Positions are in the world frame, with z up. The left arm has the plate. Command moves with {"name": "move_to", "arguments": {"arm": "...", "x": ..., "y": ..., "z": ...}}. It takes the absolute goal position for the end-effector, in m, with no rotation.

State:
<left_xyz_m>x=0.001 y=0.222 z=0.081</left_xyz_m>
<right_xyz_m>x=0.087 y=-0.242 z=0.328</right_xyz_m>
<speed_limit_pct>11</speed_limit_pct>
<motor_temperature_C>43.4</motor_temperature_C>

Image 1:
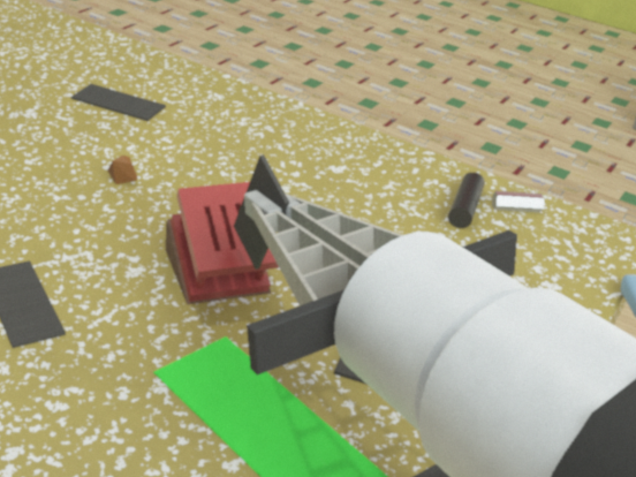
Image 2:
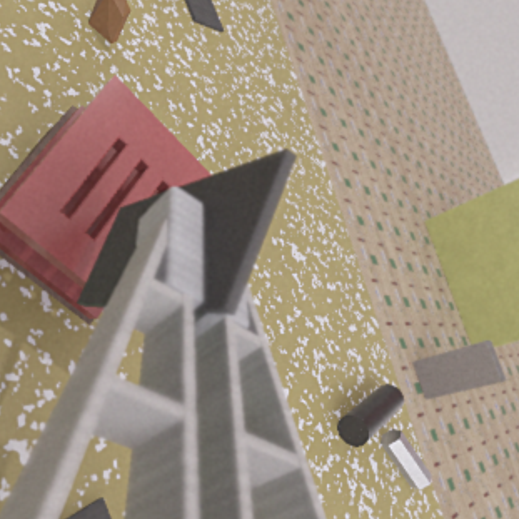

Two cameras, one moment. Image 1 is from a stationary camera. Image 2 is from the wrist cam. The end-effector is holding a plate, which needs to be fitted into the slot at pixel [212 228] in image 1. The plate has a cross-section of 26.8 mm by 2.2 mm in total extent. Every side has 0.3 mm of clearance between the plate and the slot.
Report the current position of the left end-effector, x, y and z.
x=0.001 y=0.222 z=0.081
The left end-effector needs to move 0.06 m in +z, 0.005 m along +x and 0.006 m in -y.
{"name": "move_to", "arguments": {"arm": "left", "x": 0.006, "y": 0.216, "z": 0.141}}
